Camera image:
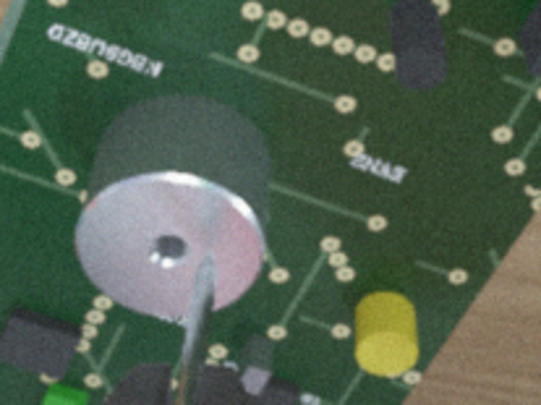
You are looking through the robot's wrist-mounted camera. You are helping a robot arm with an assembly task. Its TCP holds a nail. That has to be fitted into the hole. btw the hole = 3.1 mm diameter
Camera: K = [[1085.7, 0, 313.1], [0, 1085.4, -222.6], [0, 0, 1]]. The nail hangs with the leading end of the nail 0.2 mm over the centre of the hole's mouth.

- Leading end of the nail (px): (210, 249)
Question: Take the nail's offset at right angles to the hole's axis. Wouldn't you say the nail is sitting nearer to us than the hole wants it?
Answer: Yes
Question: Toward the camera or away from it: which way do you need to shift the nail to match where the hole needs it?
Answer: Away
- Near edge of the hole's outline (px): (171, 238)
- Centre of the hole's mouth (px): (169, 250)
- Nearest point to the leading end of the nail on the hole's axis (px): (169, 252)
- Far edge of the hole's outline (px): (167, 263)
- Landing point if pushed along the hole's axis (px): (210, 247)
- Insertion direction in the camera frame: [0.01, -0.39, 0.92]
